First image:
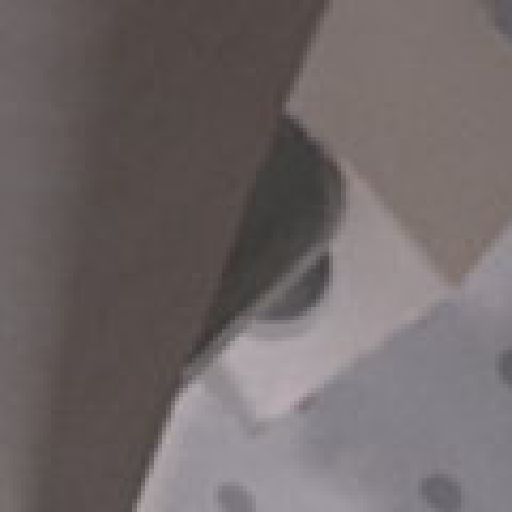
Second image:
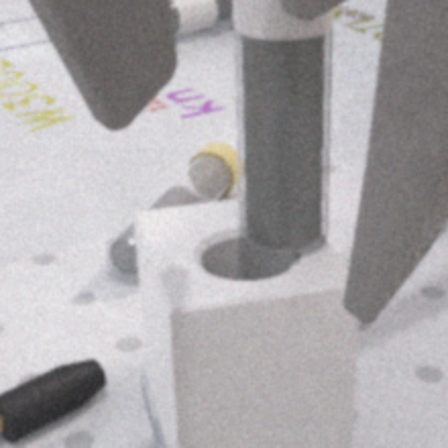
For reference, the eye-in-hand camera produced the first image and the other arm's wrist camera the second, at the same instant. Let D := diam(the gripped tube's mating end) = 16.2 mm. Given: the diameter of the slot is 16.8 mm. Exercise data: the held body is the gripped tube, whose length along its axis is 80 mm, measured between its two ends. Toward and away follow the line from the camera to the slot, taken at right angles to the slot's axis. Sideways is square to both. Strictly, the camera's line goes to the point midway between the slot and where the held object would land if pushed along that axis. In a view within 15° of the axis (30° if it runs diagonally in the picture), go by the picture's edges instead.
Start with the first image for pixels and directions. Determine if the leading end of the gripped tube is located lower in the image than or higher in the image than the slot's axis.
Higher

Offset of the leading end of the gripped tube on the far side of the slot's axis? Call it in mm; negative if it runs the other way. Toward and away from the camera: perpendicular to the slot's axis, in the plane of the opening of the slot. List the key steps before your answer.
The first image: tip at (269, 184), slot at (246, 252)
The second image: tip at (283, 237), slot at (247, 252)
Let g be the gap along the axis, d the offset away from the first image's camera, and s the offset downward in the first image
s ≈ -3.4 mm
In the first image it looks -6.0 mm out along the axis: 0.64 g + 0.77 d + 0.01 s = -6.0
In the second image it looks 2.8 mm out along the axis: 0.87 g - 0.13 d - 0.48 s = 2.8
Solving: g = 0.2 mm, d = -7.9 mm
Answer: -7.9
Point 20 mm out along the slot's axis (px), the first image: (141, 351)
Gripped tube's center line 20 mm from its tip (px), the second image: (283, 135)
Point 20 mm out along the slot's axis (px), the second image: (245, 149)
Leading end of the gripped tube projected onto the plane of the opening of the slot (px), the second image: (283, 237)
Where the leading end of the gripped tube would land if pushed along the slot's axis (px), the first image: (269, 183)
